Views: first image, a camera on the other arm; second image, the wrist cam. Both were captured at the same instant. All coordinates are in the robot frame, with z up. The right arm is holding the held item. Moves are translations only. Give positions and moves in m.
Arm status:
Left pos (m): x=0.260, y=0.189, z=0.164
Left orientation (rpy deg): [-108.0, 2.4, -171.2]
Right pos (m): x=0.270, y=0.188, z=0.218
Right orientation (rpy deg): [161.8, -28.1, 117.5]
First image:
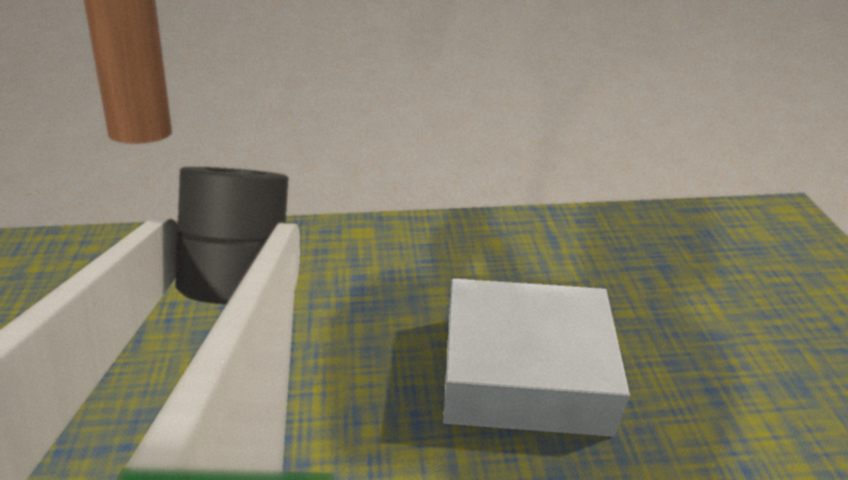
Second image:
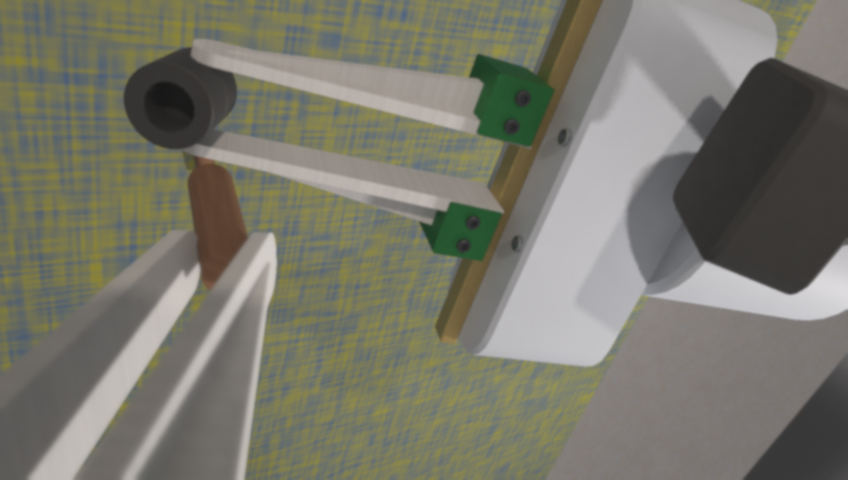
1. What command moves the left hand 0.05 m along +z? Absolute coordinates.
x=0.260, y=0.189, z=0.214
